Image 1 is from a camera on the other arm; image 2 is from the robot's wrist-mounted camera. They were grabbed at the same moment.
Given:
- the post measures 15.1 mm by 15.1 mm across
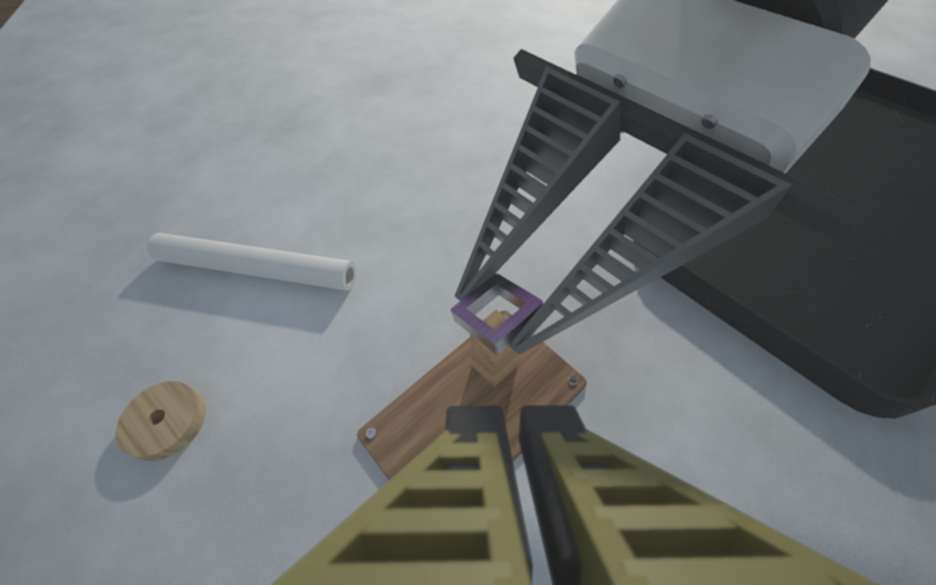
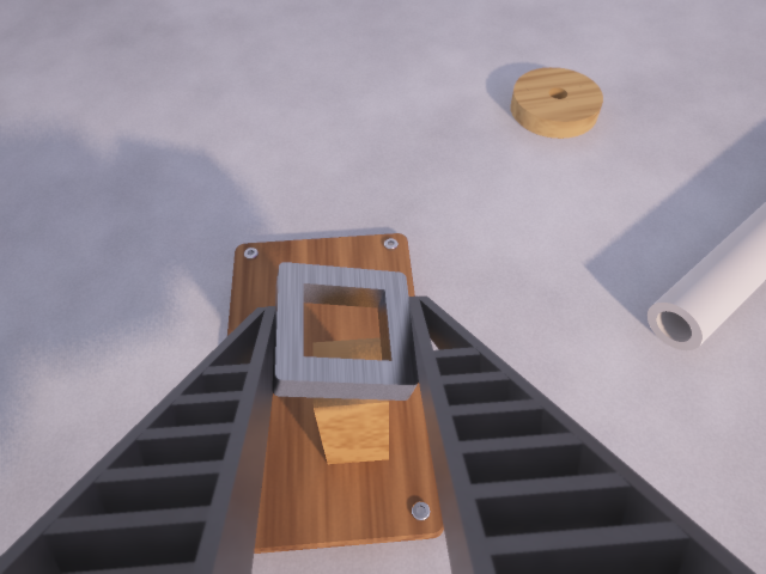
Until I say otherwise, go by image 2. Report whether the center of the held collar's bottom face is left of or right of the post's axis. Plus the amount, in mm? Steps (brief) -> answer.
Bottom at (340,339), post at (349,371)
Gap along the axis ≈ 13.1 mm
Pushed straight on, it lands at (344,371)
Its miss has a component of 4.6 px left
Scale that way ≈ 4.85 px/mm
Offset = 4.6 / 4.85 = 0.9 mm
So: Left, 0.9 mm

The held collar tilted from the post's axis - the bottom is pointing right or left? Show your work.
Bottom at (340,339)
10 mm back along its center line: (350,309)
If it were straight, that would be at (336,309)
The difference has a component of 14.0 px right
At about 5.71 px/mm, that's 14.0 / 5.71 = 2.5 mm
Its back end leans asin(2.5 / 10) = 14° that way, so its bottom points left
So: Left
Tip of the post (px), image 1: (495,331)
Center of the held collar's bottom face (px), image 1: (498,316)
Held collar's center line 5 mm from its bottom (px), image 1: (496,308)
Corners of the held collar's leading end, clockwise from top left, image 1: (452,320), (499,283), (545,312), (497,355)
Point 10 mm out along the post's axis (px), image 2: (346,347)
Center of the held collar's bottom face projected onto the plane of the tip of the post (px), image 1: (497,333)
